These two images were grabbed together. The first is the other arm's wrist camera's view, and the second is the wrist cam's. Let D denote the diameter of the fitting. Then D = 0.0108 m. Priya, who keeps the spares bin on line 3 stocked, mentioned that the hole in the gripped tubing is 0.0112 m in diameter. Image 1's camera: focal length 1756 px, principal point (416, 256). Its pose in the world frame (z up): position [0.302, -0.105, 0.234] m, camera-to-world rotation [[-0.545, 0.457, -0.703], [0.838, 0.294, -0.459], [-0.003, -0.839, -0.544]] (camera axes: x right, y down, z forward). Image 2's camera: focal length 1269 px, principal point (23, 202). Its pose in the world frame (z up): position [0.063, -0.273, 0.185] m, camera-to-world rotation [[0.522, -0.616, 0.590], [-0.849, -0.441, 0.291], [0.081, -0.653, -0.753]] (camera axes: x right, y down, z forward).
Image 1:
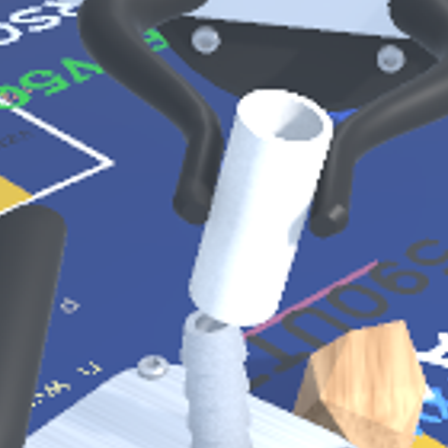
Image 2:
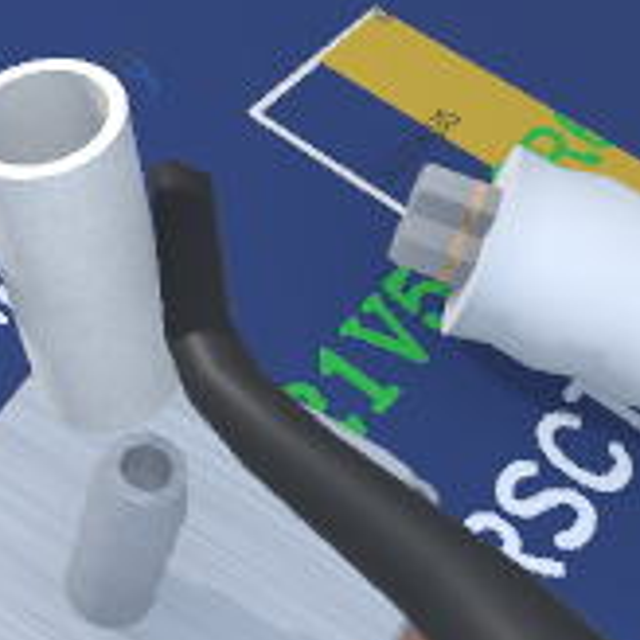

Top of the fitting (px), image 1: (211, 322)
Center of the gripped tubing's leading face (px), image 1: (233, 296)
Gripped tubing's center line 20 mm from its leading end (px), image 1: (263, 195)
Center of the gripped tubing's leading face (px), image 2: (109, 374)
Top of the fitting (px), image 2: (146, 467)
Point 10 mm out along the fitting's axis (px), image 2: (162, 415)
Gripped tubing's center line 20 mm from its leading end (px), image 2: (72, 236)
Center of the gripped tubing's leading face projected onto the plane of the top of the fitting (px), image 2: (98, 421)
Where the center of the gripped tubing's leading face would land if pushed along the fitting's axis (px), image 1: (236, 341)

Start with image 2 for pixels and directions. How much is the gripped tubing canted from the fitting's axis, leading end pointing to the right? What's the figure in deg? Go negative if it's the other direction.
+17

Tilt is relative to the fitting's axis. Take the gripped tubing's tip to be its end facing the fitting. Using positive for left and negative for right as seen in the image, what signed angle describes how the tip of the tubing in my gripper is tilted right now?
-17°

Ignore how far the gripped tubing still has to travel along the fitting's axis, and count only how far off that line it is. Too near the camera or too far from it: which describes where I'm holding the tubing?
Too far from it.

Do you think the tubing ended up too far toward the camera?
No

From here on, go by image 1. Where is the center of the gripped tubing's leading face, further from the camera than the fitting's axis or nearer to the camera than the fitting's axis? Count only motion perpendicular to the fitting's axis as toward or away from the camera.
Nearer

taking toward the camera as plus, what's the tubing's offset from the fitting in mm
+5.9 mm
